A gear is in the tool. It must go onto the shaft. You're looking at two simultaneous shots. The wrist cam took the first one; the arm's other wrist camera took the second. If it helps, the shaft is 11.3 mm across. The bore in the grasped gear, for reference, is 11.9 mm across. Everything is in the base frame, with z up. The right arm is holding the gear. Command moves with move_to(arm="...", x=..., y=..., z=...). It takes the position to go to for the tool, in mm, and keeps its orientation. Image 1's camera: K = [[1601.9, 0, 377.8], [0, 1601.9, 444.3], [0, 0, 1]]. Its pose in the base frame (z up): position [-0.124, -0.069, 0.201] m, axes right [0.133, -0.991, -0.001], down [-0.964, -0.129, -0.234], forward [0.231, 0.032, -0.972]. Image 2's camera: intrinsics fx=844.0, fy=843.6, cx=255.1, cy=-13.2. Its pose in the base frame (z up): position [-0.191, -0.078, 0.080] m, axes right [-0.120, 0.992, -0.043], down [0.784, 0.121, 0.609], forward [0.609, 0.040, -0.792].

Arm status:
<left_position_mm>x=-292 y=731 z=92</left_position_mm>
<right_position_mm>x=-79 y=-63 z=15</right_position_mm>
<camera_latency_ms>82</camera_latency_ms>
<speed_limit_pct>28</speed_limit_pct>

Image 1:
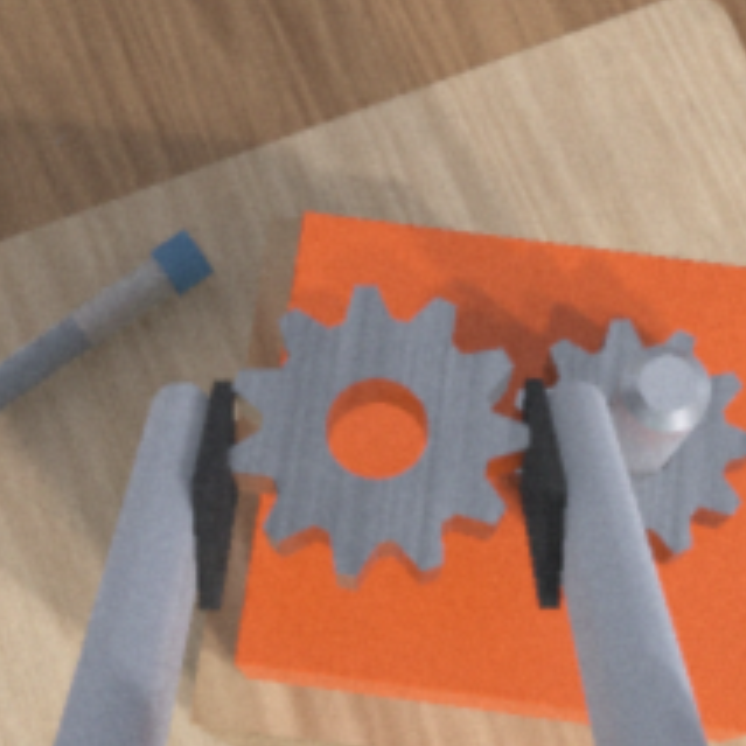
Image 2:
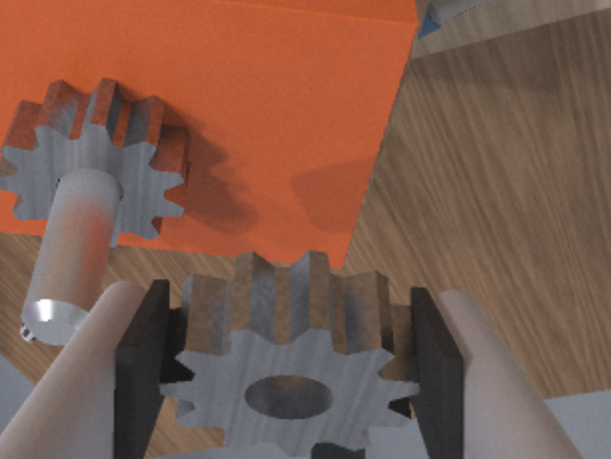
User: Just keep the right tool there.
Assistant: move_to(arm="right", x=-79, y=-63, z=15)
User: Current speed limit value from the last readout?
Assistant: 28%
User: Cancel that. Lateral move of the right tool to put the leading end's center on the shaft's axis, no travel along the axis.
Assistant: move_to(arm="right", x=-65, y=-97, z=15)
